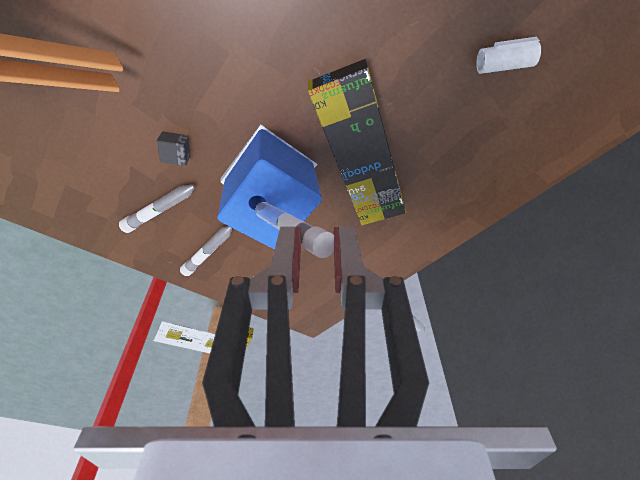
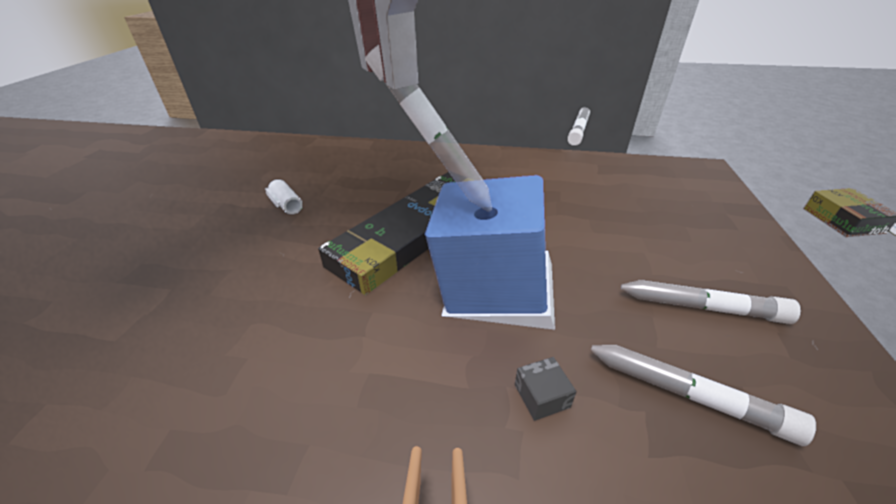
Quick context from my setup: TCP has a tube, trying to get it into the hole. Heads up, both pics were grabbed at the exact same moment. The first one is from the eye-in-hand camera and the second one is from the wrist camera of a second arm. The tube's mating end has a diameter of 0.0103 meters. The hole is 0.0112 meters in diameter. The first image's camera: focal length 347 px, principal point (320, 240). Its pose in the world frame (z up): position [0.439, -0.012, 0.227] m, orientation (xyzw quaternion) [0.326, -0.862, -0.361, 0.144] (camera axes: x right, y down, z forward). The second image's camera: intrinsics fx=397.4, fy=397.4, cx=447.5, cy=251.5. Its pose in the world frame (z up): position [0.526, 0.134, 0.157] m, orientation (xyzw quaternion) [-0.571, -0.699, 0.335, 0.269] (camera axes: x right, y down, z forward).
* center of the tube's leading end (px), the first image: (257, 206)
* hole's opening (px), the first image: (257, 203)
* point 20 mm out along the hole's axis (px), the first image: (256, 221)
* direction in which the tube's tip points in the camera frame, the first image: [-0.51, -0.29, 0.81]
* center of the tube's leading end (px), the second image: (489, 210)
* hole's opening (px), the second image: (486, 213)
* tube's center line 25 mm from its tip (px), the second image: (458, 165)
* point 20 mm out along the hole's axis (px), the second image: (480, 174)
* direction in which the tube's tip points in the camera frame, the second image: [0.58, 0.75, 0.30]
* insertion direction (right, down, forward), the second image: [0.18, 0.78, 0.60]
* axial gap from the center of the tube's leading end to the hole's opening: 0.8 mm
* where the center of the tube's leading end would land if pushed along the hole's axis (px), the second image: (490, 211)
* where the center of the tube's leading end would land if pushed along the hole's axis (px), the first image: (257, 206)
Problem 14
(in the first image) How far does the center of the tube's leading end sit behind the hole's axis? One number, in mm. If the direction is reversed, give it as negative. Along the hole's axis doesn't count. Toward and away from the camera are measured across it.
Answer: 2.2
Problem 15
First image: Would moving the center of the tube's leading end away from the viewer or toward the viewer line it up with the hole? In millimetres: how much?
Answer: 2.2 mm toward
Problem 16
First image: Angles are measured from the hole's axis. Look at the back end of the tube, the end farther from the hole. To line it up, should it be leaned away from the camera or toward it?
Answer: Away
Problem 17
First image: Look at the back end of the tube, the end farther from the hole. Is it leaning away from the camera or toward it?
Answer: Toward it
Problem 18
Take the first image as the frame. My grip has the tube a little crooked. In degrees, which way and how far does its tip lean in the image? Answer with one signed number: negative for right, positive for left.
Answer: 22°
